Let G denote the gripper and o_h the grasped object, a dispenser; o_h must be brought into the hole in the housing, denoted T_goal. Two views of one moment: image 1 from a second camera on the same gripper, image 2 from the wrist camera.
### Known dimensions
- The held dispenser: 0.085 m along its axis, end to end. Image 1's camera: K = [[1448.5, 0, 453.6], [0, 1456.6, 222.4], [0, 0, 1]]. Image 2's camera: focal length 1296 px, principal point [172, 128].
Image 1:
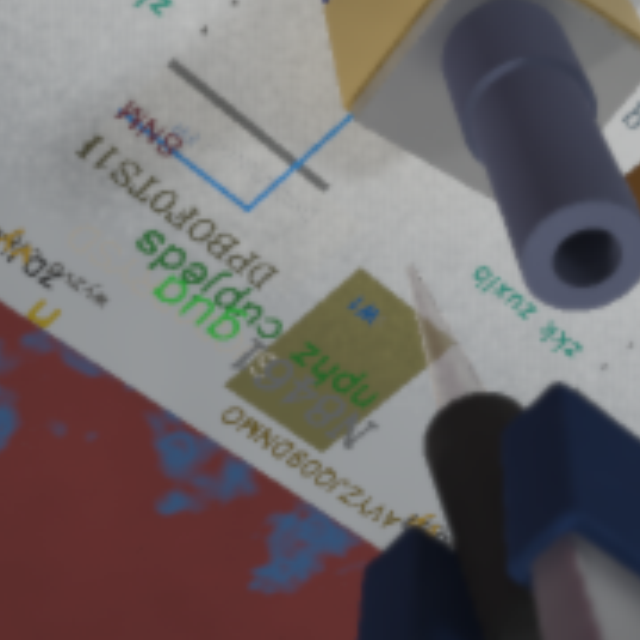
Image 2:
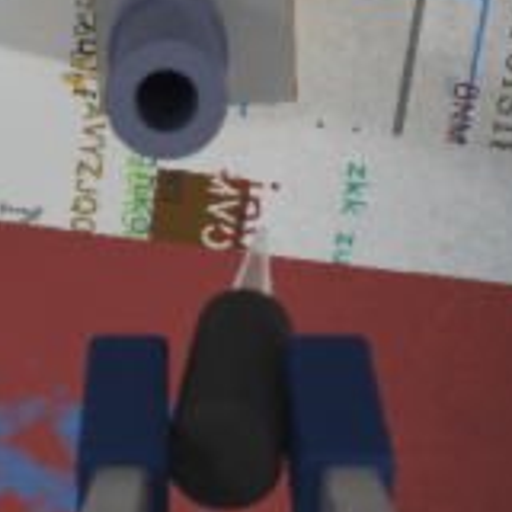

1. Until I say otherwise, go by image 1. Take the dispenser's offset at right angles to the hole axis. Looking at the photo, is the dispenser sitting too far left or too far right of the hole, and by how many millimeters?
Too far left, 27.9 mm
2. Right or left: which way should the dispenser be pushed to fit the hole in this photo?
It should be pushed to the right.
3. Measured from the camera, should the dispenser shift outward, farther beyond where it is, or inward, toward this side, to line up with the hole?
Outward
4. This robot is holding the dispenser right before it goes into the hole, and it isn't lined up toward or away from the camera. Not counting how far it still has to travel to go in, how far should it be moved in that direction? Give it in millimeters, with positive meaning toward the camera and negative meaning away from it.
-9.9 mm
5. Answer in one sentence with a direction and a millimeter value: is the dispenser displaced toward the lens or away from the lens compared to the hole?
It is displaced 9.9 mm toward the lens.
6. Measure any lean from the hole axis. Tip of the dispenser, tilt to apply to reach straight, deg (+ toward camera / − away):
5.2°
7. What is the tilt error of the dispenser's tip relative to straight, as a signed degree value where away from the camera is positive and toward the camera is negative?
+5.2°
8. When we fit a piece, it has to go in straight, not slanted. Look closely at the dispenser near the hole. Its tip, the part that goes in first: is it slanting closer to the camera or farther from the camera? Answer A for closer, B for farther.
B
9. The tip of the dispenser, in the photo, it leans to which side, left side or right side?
left
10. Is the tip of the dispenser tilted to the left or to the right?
The tip is tilted to the left.
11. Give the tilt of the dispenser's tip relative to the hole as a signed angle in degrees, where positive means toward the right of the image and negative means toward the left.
-4.8°
